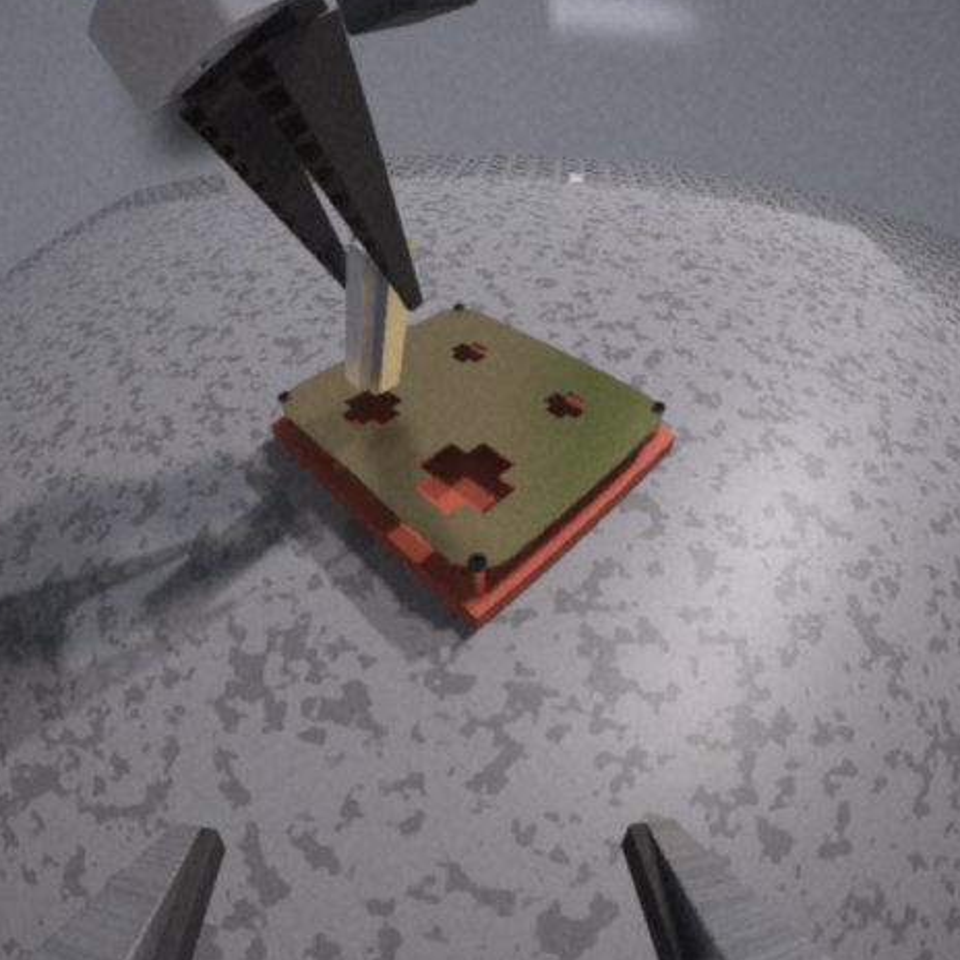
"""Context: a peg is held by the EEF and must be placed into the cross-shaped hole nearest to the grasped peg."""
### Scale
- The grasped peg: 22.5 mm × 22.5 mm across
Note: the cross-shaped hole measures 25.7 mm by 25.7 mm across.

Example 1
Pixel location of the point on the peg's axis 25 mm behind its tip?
x=375, y=331
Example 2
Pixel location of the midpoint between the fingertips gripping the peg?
x=384, y=299
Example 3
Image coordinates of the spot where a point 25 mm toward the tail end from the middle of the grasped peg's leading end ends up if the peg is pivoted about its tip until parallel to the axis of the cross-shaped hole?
x=364, y=323
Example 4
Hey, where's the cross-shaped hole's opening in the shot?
x=372, y=407
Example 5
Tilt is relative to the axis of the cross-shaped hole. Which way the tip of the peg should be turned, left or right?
It should be turned to the right.
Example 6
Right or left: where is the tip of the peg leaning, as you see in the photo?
left
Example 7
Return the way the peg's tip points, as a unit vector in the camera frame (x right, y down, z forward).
[-0.10, 0.56, 0.82]
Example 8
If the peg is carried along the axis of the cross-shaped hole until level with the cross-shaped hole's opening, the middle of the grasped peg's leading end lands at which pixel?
x=378, y=403
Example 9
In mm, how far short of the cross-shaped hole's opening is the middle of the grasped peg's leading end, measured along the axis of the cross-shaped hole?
16 mm
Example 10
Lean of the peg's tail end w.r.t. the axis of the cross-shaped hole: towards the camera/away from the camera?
towards
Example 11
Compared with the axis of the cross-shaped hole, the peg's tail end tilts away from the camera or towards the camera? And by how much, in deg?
14° towards
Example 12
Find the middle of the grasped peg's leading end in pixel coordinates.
x=373, y=374
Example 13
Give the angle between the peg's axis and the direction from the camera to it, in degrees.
42
